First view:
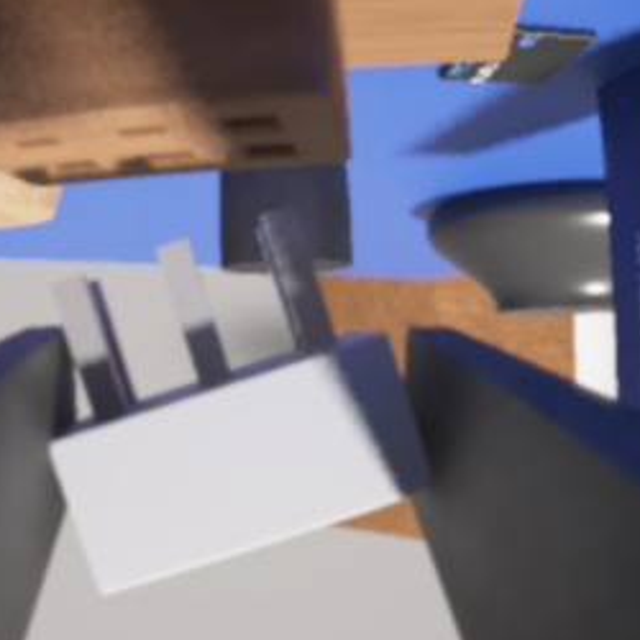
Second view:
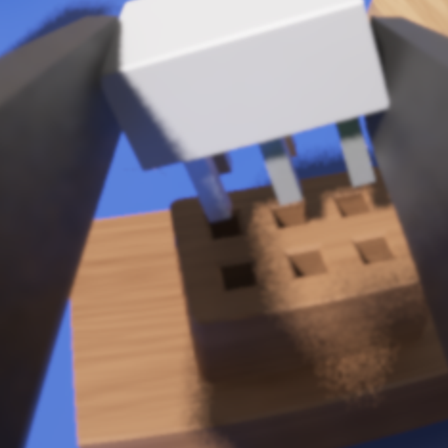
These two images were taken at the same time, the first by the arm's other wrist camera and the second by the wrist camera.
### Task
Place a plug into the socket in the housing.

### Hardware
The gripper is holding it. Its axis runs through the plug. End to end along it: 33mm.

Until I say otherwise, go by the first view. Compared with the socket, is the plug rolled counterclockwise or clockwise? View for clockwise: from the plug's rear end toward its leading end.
clockwise
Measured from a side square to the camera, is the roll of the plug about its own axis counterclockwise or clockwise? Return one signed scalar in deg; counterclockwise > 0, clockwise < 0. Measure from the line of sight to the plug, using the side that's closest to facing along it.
1.2
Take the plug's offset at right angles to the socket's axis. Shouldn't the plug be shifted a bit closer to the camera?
Yes
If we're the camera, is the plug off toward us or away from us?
away from us
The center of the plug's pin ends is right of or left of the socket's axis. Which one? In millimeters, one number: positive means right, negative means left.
1.9
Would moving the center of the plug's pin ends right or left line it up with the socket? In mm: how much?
left, 1.9 mm
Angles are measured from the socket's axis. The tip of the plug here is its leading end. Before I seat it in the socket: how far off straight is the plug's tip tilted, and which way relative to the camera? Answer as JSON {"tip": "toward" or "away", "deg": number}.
{"tip": "toward", "deg": 1.8}
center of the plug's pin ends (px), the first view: (174, 249)
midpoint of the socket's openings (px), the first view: (155, 148)
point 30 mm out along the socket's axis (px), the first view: (162, 415)
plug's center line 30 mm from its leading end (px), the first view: (254, 494)
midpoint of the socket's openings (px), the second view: (299, 236)
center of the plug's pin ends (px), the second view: (289, 173)
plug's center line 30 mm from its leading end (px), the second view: (233, 19)
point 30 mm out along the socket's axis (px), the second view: (303, 93)
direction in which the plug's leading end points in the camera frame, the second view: [0.31, 0.84, 0.45]
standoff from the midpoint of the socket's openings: 11.1 mm
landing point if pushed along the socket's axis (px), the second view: (288, 220)
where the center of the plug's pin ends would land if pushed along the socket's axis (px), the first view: (172, 155)
